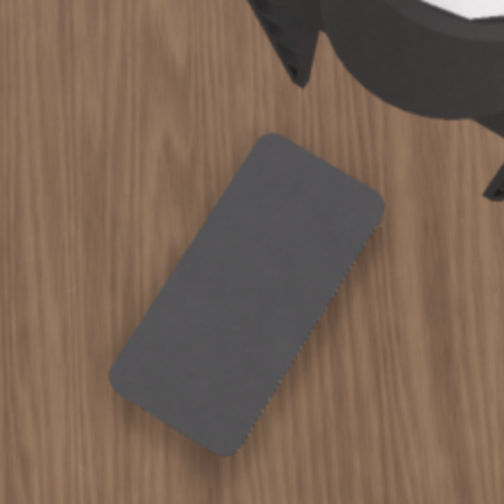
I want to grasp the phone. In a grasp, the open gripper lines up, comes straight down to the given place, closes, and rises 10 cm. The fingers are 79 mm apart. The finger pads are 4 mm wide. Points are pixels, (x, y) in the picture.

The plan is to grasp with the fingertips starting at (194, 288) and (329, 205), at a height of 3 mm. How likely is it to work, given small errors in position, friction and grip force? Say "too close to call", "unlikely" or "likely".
unlikely
